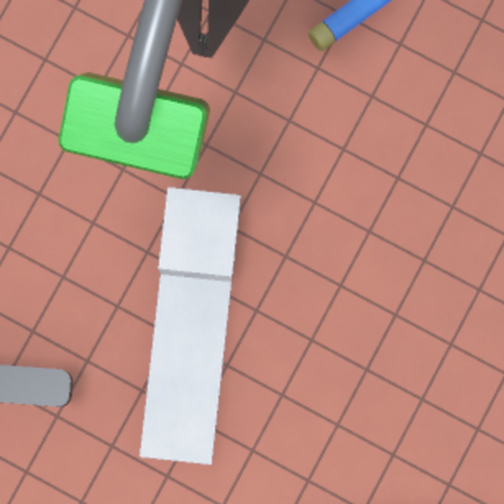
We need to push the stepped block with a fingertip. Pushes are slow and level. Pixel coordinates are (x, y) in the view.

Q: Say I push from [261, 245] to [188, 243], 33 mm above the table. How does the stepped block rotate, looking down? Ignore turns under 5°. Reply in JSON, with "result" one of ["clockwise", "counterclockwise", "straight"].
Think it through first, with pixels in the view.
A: In the view, it goes mostly left.
The center of mass is at [194, 290].
The push's line passes above the center of mass.
Pushing left, above the center of mass, turns it counterclockwise.
Answer: {"result": "counterclockwise"}
